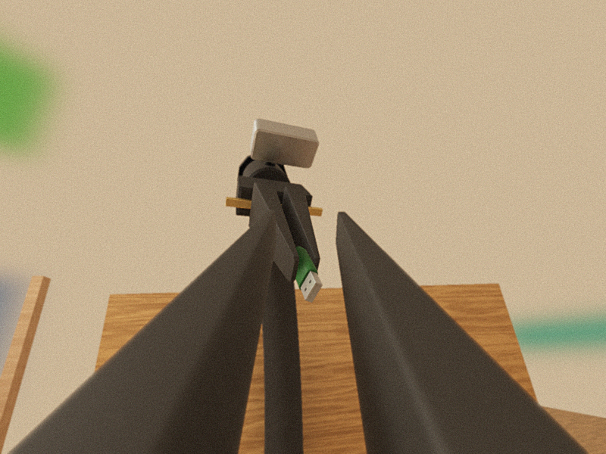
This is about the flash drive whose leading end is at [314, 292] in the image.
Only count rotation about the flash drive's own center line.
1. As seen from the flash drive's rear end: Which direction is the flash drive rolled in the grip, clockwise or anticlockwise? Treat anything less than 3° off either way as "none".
anticlockwise
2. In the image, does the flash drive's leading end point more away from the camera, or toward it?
toward
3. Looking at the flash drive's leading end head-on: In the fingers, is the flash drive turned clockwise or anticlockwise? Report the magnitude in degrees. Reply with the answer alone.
18° clockwise
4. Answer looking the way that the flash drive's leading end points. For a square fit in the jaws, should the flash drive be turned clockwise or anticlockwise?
clockwise
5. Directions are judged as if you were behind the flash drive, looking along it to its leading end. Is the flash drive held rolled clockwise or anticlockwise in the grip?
anticlockwise
